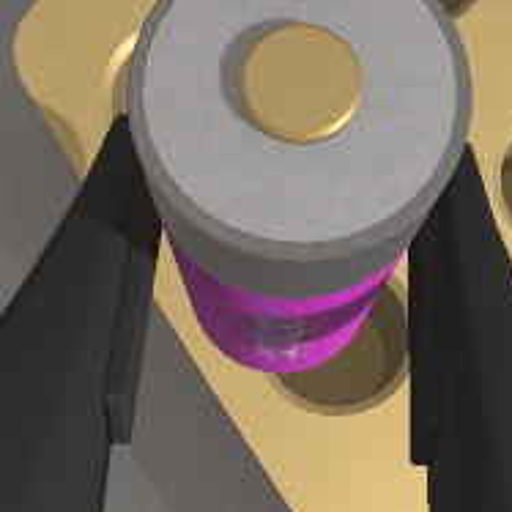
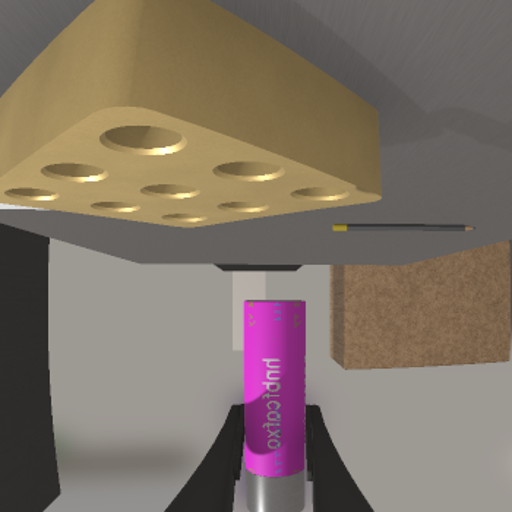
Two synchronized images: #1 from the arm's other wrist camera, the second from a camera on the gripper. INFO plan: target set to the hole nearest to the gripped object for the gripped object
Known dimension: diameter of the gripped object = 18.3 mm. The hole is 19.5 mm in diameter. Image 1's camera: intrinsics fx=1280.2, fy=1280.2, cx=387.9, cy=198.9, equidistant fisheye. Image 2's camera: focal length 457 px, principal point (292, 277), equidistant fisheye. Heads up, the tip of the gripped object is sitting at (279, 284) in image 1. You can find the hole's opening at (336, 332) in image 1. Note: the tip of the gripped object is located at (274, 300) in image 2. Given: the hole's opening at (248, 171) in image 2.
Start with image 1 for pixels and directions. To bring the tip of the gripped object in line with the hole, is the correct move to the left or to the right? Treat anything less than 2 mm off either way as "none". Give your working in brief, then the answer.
Tip at (279, 284), hole at (336, 332)
Gap along the axis ≈ 38.8 mm
Pushed straight in, it lands at (274, 330)
Its miss has a component of 61.3 px to the left
Scale that way ≈ 7.59 px/mm
Offset = 61.3 / 7.59 = 8.1 mm
Answer: Right
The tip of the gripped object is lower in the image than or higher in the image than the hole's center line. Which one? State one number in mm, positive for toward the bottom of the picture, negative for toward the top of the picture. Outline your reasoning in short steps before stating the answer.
Tip at (279, 284), hole at (336, 332)
Gap along the axis ≈ 38.8 mm
Pushed straight in, it lands at (274, 330)
Its miss has a component of 0.8 px toward the top of the picture
Scale that way ≈ 7.53 px/mm
Offset = 0.8 / 7.53 = 0.1 mm
Answer: -0.1
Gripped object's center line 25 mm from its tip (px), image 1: (284, 236)
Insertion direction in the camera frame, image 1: [-0.10, 0.22, 0.97]
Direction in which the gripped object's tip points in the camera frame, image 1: [-0.10, 0.22, 0.97]
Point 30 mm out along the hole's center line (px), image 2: (247, 270)
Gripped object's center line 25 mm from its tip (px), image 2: (274, 384)
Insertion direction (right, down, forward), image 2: [0.00, -1.00, 0.04]
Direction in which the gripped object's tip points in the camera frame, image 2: [0.00, -1.00, 0.04]
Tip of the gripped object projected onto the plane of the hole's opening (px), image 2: (275, 171)
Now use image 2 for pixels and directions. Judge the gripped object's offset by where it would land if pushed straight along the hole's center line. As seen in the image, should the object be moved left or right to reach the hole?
Left
